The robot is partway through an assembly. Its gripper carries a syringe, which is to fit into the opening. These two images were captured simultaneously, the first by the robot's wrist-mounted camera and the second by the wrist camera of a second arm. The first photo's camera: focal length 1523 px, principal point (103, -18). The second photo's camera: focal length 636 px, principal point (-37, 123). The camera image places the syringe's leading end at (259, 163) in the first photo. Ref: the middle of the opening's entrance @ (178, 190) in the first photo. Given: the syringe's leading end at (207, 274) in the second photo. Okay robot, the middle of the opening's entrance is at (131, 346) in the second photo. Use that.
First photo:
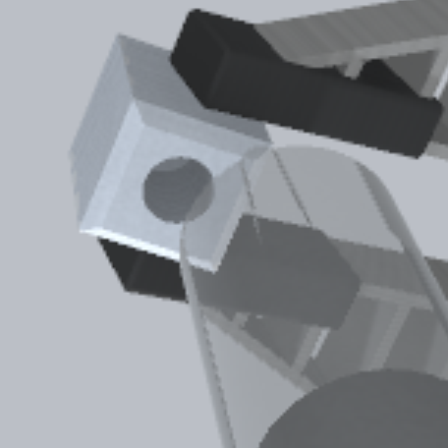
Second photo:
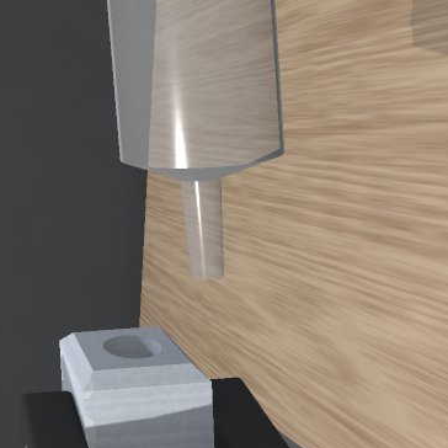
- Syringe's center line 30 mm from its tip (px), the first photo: (324, 338)
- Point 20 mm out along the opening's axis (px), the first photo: (204, 285)
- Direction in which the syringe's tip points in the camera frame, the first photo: [-0.07, -0.35, 0.93]
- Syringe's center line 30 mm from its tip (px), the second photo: (190, 44)
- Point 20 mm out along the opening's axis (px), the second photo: (124, 201)
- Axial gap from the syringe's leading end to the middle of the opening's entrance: 10.2 mm
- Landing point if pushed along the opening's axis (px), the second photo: (210, 351)
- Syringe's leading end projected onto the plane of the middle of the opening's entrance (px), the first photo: (243, 121)
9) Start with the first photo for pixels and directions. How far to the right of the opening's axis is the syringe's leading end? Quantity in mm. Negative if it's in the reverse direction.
8.6
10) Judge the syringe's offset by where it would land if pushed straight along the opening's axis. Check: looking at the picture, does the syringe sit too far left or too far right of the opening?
Too far right
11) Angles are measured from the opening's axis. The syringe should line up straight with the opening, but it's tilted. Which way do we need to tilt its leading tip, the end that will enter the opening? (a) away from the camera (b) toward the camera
a
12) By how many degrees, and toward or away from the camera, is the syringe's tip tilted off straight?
2.2 degrees, toward the camera.
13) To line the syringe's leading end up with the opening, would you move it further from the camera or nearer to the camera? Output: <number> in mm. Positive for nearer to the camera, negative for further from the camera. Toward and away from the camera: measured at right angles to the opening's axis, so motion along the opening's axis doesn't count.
-5.2
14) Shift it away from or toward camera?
Away
